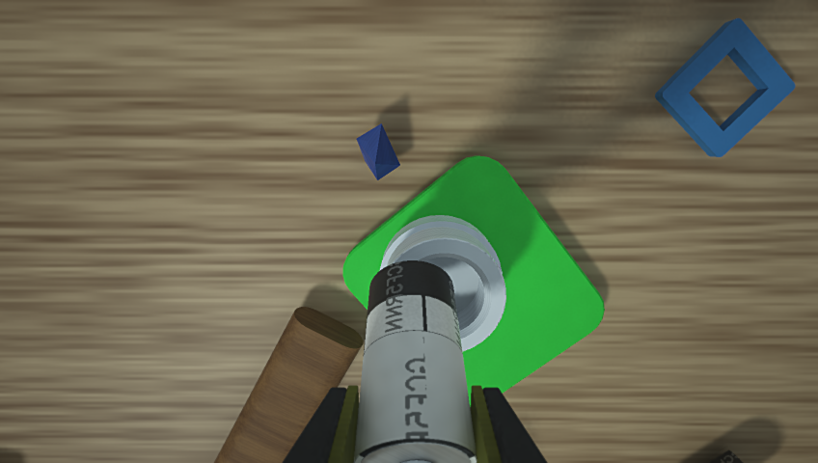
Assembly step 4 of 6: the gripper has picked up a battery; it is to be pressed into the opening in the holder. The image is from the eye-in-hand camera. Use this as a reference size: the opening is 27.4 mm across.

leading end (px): (411, 290)
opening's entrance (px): (443, 299)
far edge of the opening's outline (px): (446, 336)
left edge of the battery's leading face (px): (369, 293)
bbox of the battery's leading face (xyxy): [369, 259, 453, 316]
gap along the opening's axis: 5 mm
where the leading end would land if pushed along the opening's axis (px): (411, 283)
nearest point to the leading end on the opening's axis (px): (444, 306)

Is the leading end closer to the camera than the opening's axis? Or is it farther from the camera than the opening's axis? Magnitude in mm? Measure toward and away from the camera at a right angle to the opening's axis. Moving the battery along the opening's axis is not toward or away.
closer, 6 mm

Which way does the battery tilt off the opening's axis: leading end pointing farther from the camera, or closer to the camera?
closer

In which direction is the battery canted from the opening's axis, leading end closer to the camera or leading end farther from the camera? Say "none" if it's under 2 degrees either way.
closer

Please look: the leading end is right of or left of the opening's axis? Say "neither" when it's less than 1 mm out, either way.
left
